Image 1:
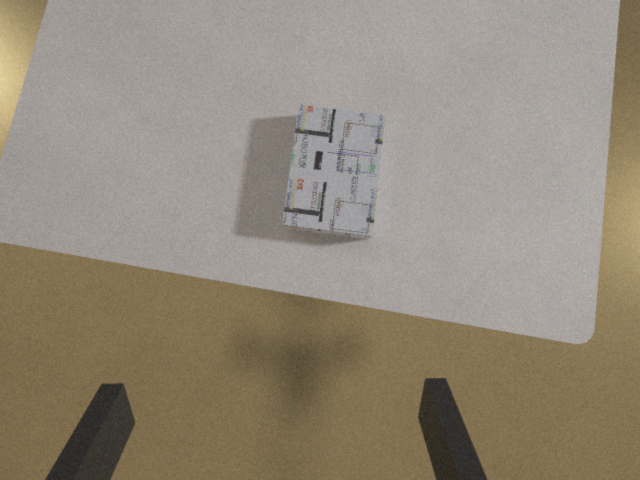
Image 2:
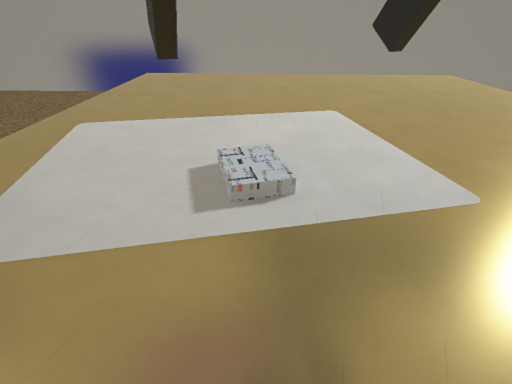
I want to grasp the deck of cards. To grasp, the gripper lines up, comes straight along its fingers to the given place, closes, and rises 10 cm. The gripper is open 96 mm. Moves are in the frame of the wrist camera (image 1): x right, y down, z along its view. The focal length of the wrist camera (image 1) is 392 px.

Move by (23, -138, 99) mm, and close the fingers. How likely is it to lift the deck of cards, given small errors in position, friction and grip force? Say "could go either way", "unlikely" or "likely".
unlikely

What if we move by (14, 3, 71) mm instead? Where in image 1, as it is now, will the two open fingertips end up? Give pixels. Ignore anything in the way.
(226, 349) and (413, 347)

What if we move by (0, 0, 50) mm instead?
(184, 355) and (393, 352)

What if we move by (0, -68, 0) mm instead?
(131, 194) and (420, 193)

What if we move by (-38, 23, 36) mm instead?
(81, 420) and (309, 415)

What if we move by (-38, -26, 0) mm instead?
(15, 322) and (307, 319)

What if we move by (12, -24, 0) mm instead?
(166, 327) and (454, 324)

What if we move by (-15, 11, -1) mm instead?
(85, 432) and (377, 426)

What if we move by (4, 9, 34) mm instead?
(180, 388) and (409, 384)
